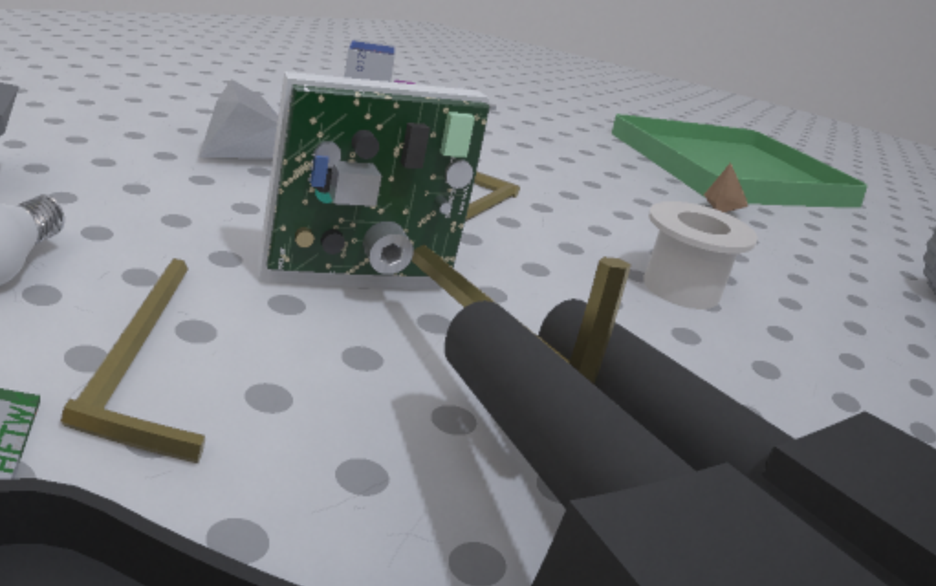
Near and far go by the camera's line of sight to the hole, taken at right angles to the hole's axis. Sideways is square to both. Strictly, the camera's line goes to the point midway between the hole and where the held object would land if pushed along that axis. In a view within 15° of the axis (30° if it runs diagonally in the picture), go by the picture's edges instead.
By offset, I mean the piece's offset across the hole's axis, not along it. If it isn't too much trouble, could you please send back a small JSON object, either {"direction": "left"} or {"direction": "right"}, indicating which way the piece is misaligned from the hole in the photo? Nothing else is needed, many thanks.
{"direction": "right"}
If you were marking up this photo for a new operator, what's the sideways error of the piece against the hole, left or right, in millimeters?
Right, 6.3 mm
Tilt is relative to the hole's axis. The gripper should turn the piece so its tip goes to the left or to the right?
So the tip goes to the right.
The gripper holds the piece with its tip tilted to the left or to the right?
The tip is tilted to the left.
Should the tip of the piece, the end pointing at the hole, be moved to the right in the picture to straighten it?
Yes
